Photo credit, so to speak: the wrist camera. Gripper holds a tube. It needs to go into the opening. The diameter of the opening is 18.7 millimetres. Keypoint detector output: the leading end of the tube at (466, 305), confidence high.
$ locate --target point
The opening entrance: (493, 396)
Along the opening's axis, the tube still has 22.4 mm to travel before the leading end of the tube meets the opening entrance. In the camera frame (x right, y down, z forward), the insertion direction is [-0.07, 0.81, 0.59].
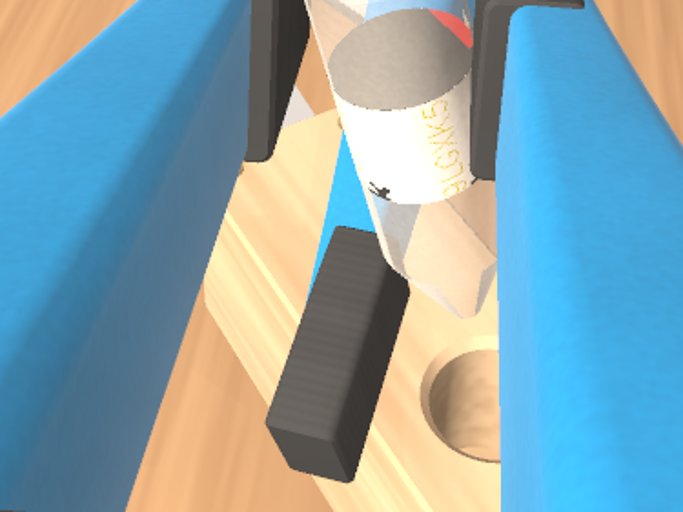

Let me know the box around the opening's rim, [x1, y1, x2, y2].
[429, 343, 557, 453]
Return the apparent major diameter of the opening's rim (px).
129 px
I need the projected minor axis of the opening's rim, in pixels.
109 px
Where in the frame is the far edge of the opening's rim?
(500, 344)
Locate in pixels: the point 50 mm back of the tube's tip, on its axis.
(391, 20)
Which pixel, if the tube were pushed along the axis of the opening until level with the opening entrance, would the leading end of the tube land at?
(454, 407)
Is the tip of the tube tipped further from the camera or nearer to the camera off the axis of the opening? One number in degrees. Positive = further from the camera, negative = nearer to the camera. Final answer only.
3.0
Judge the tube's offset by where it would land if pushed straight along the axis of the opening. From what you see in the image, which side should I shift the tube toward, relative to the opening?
The right
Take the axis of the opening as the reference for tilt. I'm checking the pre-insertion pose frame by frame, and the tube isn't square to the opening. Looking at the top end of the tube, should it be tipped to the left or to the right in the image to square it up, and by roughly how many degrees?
To the right, about 13.6°
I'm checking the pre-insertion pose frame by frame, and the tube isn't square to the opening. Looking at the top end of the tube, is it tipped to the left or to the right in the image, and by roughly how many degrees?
To the left, about 13.6°
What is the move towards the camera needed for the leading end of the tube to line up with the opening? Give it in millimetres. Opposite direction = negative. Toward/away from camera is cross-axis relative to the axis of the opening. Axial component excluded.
-2.7
